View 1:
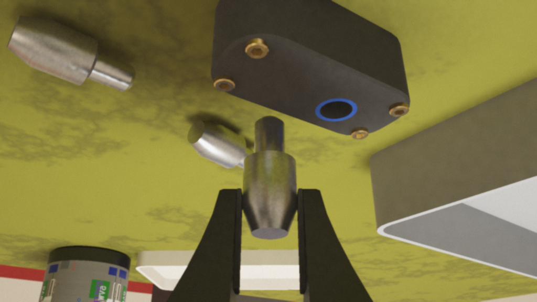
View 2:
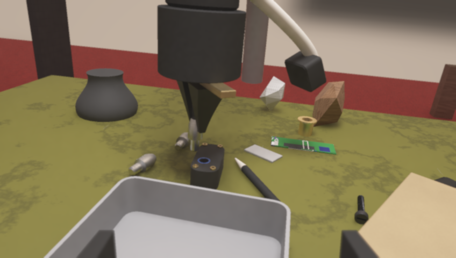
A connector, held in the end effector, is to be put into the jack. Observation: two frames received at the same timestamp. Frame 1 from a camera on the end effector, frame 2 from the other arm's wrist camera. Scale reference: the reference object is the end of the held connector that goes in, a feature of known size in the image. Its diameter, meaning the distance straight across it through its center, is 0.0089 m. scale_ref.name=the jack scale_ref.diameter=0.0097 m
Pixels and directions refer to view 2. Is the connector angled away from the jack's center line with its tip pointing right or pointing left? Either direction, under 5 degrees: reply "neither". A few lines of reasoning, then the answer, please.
Tip at [194, 150]
30 mm back along its center line: [195, 122]
If it were straight, that would be at [195, 122]
The difference has a component of 0.6 px right
At about 1.02 px/mm, that's 0.6 / 1.02 = 0.6 mm
Its rear end leans asin(0.6 / 30) = 1° that way, so its tip points left
=> neither

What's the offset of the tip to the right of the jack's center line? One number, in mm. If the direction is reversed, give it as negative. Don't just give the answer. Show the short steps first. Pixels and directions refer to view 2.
Tip at [194, 150], jack at [203, 160]
Gap along the axis ≈ 2.3 mm
Pushed straight in, it lands at [194, 152]
Its miss has a component of 10.0 px left
Scale that way ≈ 1.01 px/mm
Offset = 10.0 / 1.01 = 9.9 mm
=> -9.9

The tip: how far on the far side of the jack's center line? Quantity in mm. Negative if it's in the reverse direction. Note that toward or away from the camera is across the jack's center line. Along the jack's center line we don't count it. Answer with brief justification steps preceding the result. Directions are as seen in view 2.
View 2: tip at [194, 150], jack at [203, 160]
View 1: tip at [269, 121], jack at [336, 110]
Let g be the gap along the axis, d the offset away from view 2's camera, and s the offset to the right in view 2
s ≈ -10.0 mm
In view 2 it looks 10.0 mm out along the axis: 0.88 g + 0.47 d + 0.01 s = 10.0
In view 1 it looks -19.8 mm across the axis (right is positive): -0.84 d + 0.54 s = -19.8
Solving: g = 2.3 mm, d = 17.1 mm
=> 17.1
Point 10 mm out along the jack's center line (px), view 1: [338, 139]
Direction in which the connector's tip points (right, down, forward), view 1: [0.00, -0.88, 0.48]
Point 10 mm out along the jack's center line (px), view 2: [204, 151]
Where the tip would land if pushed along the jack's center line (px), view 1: [269, 114]
